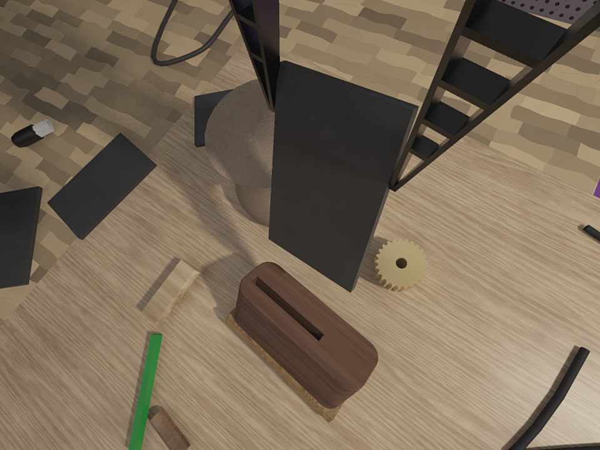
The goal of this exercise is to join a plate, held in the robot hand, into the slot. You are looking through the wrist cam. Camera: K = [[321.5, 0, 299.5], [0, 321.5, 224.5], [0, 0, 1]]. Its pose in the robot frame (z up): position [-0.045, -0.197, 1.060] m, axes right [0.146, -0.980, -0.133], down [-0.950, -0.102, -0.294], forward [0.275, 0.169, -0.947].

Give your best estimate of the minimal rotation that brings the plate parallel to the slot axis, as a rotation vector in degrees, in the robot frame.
[7, -5, -5]

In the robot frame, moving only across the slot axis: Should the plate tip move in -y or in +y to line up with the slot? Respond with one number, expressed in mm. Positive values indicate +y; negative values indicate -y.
+2.7

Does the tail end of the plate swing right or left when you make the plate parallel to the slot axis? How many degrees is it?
9° right

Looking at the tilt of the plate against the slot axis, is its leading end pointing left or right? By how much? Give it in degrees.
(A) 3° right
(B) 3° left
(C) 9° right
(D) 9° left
C

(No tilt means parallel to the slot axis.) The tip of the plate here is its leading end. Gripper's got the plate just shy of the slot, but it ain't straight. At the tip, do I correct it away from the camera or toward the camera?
Away

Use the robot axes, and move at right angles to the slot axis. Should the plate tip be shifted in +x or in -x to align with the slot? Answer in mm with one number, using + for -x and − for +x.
+4.5

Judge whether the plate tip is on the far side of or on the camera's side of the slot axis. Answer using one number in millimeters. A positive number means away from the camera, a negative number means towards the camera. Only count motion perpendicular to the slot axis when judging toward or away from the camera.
+5.9

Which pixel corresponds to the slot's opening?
(286, 306)

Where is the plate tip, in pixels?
(309, 262)

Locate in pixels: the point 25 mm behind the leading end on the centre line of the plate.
(315, 229)

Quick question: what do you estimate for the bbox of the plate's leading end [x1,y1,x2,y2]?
[268, 235, 355, 293]

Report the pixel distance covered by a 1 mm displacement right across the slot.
1.6

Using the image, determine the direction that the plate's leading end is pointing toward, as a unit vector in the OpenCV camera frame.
[-0.10, 0.74, 0.66]

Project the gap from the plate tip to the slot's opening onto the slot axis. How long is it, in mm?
44.0 mm

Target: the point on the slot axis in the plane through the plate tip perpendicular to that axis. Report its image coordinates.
(302, 268)

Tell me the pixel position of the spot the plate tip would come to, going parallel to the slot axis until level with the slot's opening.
(292, 300)
